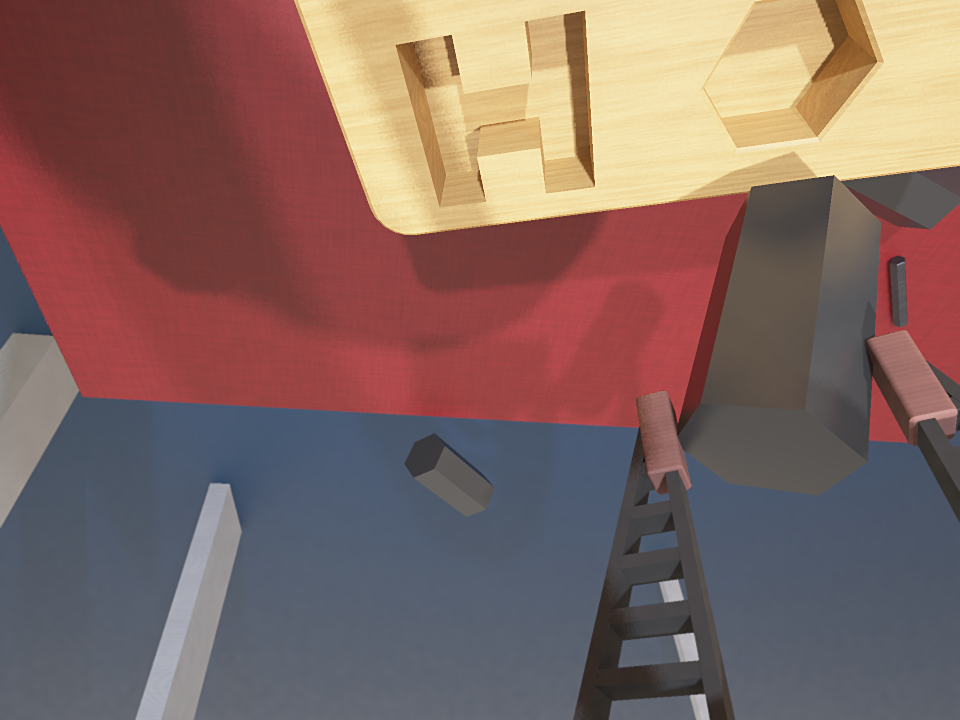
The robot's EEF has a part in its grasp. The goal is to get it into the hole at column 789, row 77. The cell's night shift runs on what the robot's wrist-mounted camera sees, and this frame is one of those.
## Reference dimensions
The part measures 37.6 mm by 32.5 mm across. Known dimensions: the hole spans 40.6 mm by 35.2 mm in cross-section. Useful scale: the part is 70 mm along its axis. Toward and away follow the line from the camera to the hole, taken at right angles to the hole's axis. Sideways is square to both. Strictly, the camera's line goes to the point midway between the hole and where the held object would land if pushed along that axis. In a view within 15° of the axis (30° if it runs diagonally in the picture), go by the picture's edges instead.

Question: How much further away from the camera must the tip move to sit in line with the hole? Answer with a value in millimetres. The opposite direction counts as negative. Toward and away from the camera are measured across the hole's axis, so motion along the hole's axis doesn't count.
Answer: -31.6

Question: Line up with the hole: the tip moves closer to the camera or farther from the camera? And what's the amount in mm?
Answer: 31.6 mm closer

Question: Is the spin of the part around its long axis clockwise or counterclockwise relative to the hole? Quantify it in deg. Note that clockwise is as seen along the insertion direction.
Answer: 16 degrees counterclockwise

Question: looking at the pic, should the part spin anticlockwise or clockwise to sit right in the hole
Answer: clockwise

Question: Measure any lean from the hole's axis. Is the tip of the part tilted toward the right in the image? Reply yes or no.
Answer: yes

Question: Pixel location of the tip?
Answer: (798, 230)

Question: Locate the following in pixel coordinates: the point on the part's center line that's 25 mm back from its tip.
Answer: (787, 297)

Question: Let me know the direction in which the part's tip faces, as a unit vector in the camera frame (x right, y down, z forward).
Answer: [0.37, -0.78, 0.51]

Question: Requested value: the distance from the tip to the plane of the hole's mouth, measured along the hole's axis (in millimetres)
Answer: 14.9

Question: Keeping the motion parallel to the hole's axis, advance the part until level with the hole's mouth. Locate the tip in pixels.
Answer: (781, 200)

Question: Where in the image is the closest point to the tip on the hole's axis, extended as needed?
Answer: (809, 102)
